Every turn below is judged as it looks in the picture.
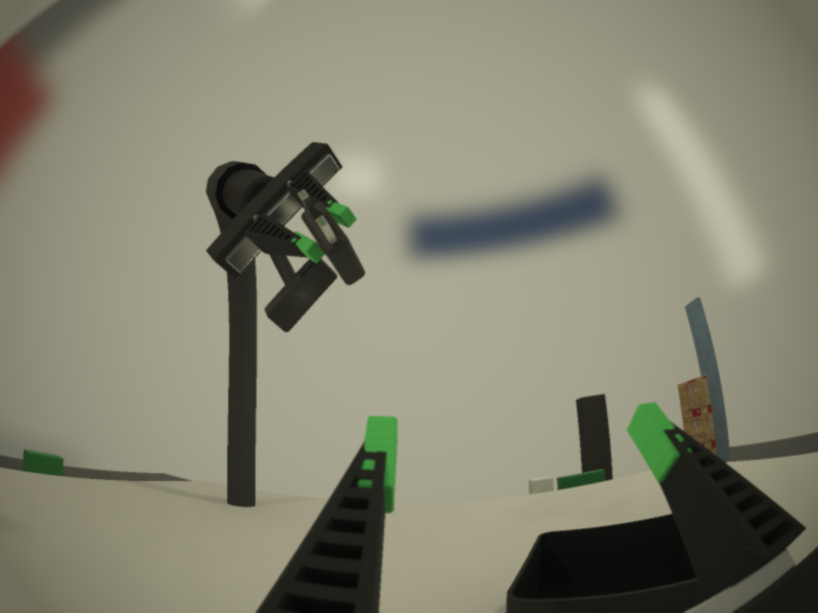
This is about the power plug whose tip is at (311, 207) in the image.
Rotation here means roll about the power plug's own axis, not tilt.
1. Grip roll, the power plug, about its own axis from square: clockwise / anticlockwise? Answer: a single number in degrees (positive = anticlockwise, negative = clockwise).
-16

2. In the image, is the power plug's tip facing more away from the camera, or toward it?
toward
